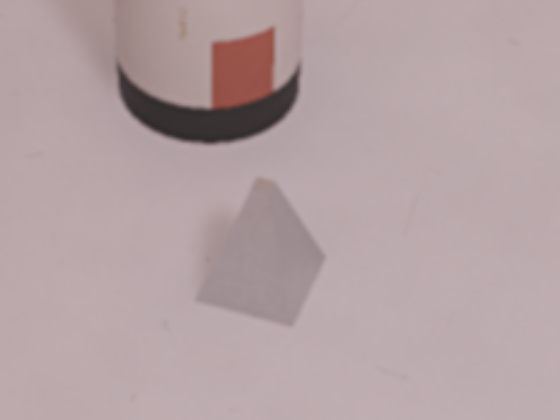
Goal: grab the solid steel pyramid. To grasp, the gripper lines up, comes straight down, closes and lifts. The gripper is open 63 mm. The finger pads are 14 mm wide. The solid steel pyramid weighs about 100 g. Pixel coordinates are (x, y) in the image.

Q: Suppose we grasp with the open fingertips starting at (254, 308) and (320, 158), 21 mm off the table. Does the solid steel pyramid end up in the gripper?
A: Yes.
